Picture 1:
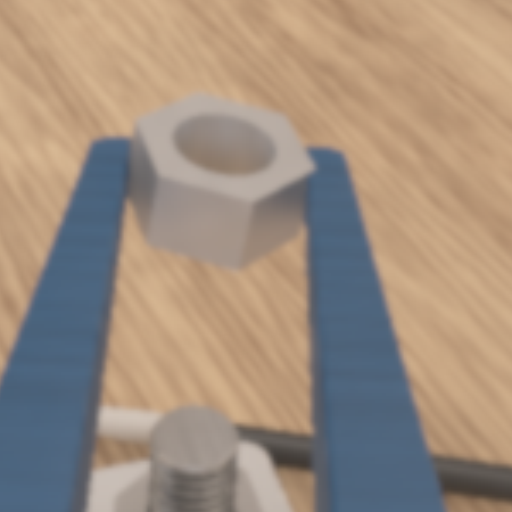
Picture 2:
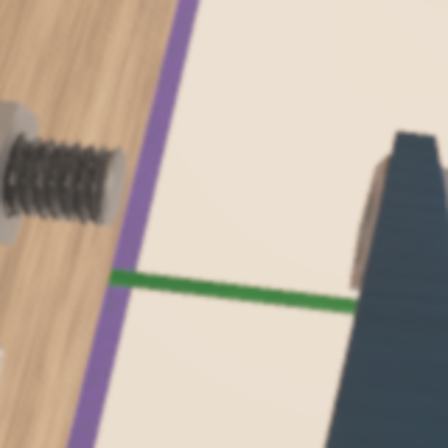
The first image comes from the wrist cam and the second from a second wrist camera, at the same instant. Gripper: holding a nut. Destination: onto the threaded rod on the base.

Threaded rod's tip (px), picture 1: [194, 435]
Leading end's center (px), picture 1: [210, 213]
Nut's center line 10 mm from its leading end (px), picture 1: [224, 145]
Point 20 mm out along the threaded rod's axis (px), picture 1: [199, 318]
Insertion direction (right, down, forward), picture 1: [-0.04, 0.89, 0.45]
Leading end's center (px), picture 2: [366, 222]
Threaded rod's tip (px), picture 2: [117, 187]
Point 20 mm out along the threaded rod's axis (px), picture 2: [255, 204]
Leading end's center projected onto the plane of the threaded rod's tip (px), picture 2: [117, 191]
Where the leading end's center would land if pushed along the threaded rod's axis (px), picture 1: [200, 434]
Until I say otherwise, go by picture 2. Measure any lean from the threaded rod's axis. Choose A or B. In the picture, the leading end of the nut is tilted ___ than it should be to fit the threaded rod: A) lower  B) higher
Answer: B
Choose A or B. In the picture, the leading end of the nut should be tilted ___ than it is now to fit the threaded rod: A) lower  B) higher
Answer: A
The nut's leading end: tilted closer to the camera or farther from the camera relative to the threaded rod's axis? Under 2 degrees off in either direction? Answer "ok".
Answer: Closer
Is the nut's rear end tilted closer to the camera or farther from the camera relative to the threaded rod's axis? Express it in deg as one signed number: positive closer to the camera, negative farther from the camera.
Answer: -5
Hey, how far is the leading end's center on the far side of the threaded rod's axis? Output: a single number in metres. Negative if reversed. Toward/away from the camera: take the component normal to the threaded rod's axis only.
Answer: 0.0006
